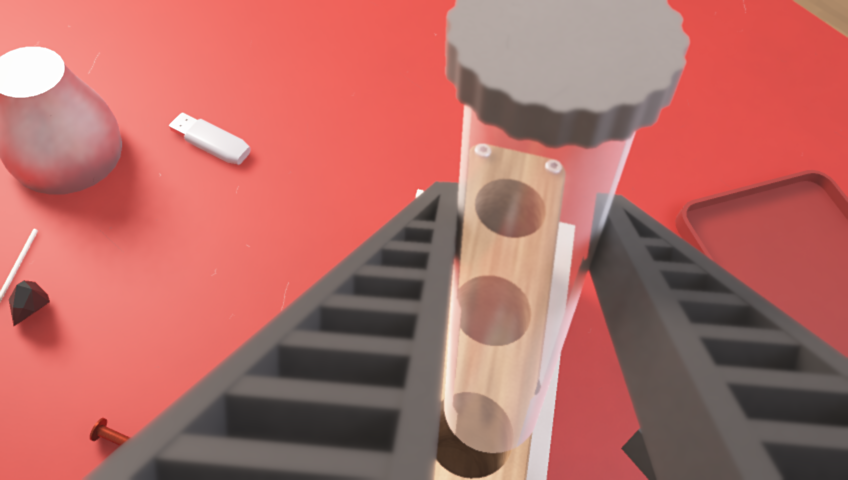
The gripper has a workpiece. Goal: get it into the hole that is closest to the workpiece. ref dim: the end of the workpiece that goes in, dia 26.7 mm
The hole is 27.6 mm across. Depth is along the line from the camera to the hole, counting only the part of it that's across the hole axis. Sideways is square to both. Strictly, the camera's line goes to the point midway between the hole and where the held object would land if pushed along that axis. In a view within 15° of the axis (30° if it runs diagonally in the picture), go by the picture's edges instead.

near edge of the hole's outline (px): (450, 472)
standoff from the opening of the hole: 24.0 mm
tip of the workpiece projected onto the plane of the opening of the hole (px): (477, 434)
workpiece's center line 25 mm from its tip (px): (498, 369)
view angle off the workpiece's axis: 23°
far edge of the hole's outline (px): (488, 397)
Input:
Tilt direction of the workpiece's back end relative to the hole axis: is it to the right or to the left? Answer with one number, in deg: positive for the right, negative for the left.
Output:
-6
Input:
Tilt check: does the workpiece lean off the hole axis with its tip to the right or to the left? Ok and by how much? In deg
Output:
right, 6°
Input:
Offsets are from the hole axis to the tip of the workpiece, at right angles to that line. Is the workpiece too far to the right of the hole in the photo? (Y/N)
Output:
Y
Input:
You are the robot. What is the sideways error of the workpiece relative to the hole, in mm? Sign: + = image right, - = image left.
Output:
+2.0 mm
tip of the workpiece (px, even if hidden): (490, 408)
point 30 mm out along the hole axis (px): (486, 400)
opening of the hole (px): (470, 433)
